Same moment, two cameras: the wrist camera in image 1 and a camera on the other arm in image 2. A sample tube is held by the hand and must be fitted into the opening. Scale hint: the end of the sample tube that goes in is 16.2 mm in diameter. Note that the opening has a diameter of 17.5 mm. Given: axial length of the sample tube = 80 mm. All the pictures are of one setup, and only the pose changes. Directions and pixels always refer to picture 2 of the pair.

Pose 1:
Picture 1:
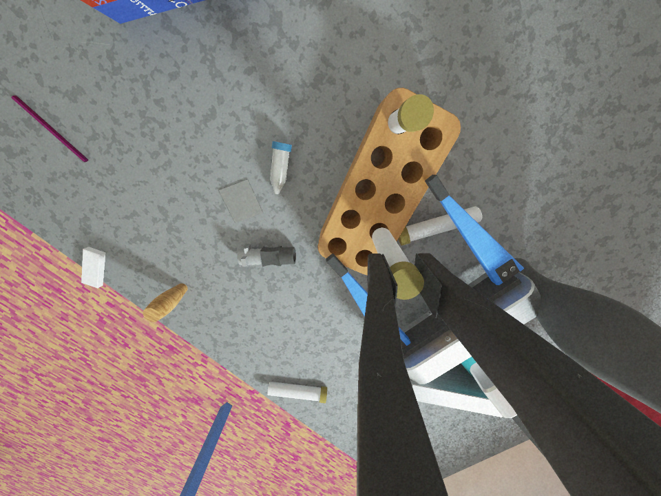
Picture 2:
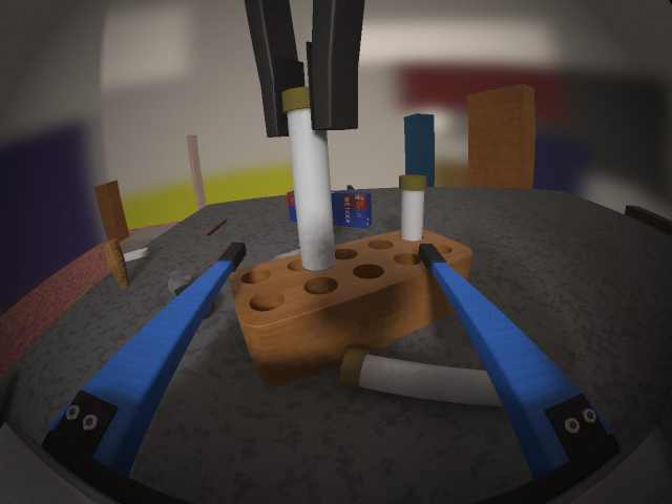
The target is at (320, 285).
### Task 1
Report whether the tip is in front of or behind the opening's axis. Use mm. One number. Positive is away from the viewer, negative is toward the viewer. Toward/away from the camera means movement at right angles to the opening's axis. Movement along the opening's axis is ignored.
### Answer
0.0
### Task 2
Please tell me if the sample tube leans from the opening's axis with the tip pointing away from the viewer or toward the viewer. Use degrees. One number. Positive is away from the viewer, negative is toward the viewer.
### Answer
0
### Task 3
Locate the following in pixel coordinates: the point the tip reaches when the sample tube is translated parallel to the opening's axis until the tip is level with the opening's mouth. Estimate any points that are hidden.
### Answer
(320, 285)

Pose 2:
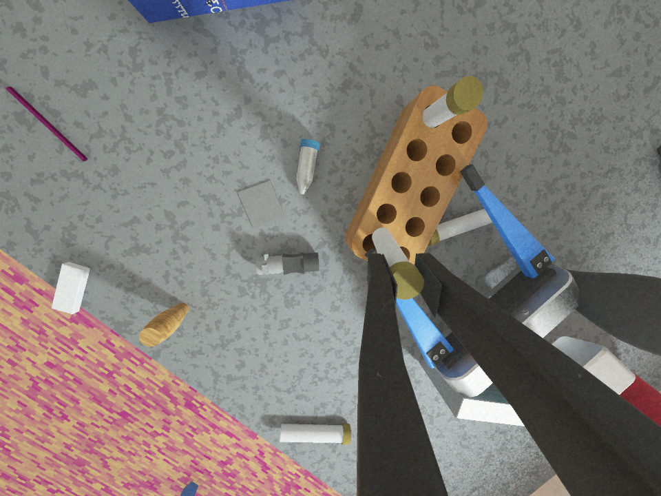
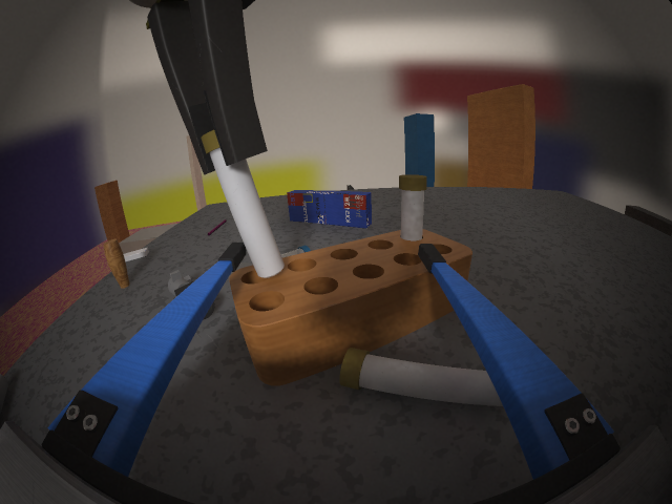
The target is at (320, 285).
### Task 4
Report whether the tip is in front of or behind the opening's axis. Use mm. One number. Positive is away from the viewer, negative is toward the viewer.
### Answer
19.2
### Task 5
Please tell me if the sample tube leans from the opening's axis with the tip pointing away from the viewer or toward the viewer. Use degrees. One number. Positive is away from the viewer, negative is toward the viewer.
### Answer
1
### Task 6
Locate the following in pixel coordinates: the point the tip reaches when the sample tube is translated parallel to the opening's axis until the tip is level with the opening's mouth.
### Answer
(272, 275)

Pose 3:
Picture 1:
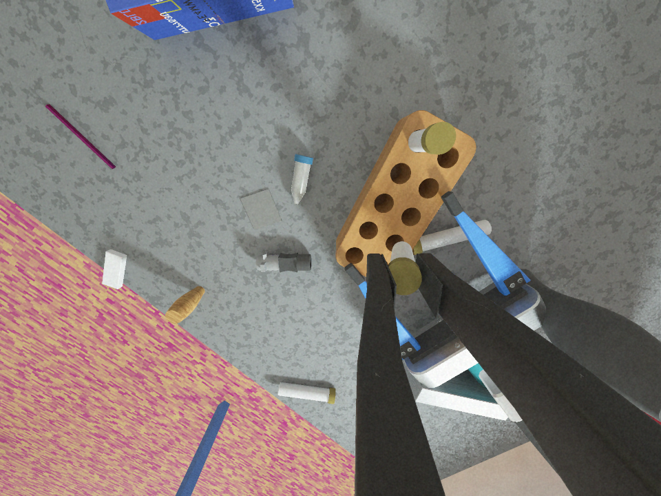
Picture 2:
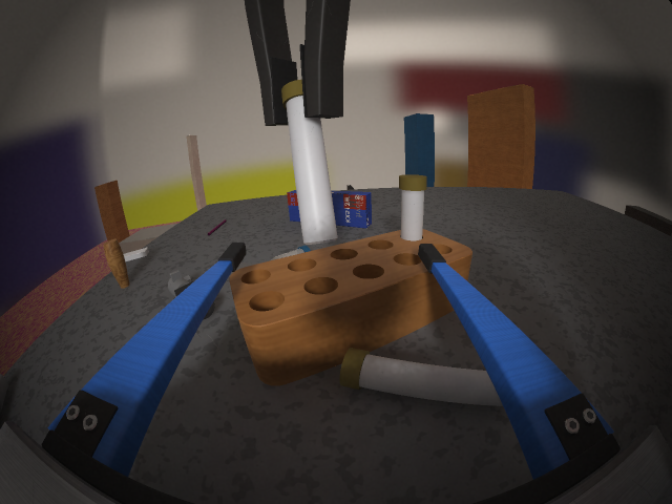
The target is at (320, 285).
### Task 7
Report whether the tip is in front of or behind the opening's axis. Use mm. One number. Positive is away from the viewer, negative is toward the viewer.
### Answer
0.7
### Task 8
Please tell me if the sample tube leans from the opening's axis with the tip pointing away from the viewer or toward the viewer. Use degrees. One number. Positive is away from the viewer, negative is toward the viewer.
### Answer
-18
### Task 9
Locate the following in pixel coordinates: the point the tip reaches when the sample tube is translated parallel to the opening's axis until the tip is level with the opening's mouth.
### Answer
(324, 284)
